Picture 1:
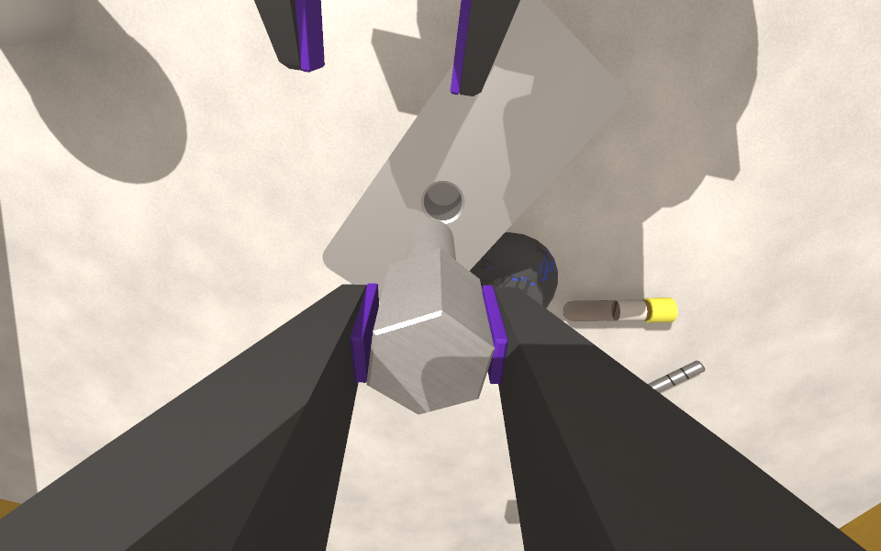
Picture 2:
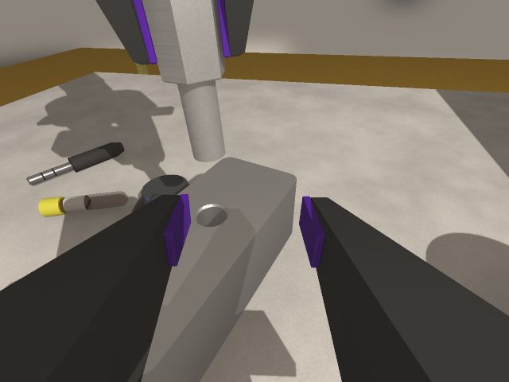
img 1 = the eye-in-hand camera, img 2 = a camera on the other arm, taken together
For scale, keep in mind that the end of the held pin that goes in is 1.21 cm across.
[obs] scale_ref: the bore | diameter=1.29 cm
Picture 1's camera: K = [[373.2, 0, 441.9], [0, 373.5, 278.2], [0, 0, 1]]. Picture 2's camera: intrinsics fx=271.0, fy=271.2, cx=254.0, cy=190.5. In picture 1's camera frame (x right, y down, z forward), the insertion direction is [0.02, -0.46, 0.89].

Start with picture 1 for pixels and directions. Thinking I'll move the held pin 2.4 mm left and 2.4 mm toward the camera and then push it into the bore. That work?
No. That move goes the wrong way. Tilt the held pin's back end 2.2 degrees left, pivoting on its leading end. Shift the held pin 2.4 mm right and 2.4 mm toward the camera. Then slide it straight in.
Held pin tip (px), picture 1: (431, 240)
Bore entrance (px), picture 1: (442, 202)
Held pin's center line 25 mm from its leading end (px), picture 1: (430, 286)
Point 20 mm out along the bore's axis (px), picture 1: (441, 222)
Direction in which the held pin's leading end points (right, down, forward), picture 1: [-0.02, -0.48, 0.88]
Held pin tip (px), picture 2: (209, 153)
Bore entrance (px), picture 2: (211, 214)
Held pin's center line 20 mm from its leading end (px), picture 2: (199, 101)
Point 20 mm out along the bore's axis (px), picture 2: (205, 177)
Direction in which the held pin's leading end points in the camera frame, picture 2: [0.06, 0.80, 0.60]
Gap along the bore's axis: 28.8 mm
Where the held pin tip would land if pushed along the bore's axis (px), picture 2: (217, 210)
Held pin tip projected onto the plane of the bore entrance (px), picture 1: (435, 209)

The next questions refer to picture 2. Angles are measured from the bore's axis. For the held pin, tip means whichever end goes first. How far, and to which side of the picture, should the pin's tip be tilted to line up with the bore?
2.0° to the left

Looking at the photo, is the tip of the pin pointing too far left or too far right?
It's pointing too far right.
